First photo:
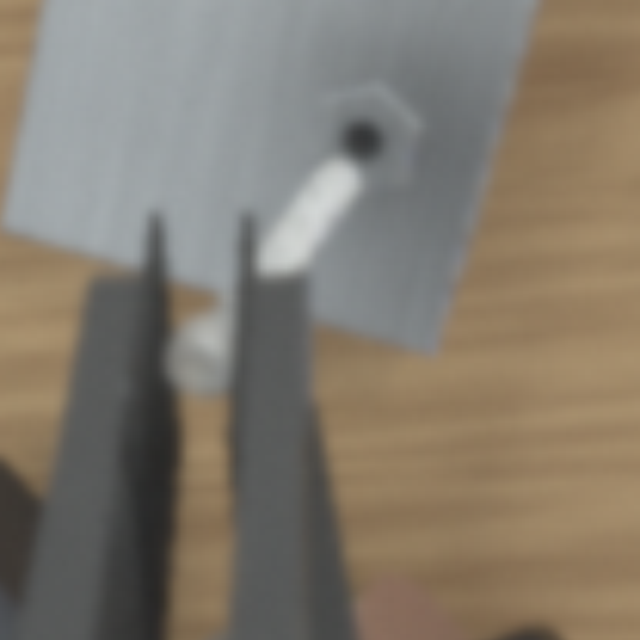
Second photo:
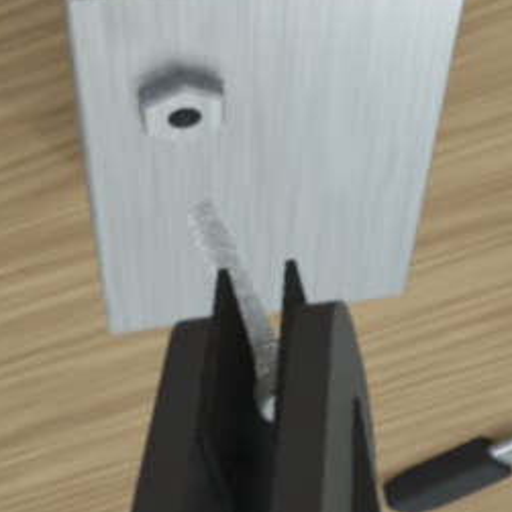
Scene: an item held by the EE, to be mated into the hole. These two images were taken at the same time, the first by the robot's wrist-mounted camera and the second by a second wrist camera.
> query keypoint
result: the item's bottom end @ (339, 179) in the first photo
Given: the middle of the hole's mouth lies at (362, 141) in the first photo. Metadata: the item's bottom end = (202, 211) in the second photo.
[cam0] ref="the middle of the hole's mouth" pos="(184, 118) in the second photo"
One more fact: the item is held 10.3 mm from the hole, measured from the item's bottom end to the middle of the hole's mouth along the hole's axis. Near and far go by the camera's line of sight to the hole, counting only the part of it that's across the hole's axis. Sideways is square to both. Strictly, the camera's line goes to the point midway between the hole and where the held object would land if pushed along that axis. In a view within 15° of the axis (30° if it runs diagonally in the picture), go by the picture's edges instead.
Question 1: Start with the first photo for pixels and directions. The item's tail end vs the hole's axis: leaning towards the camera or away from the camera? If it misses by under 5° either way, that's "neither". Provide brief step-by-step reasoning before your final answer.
If it were straight, the item would be seen about 18° from end-on
It's seen about 36° from end-on
Its tail end leans 36 - 18 = 18° away from the camera, so its tip points towards the camera
Answer: Away

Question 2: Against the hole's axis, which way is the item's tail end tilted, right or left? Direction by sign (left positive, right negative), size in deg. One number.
4
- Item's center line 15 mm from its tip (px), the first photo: (256, 290)
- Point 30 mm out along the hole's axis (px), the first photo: (288, 267)
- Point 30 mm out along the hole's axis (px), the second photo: (238, 407)
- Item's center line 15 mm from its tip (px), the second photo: (253, 325)
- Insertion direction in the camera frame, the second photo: [-0.21, -0.89, 0.40]
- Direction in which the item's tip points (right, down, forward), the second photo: [-0.36, -0.72, 0.60]
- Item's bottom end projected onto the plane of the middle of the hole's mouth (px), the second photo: (184, 117)
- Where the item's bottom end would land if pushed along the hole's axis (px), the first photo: (362, 141)
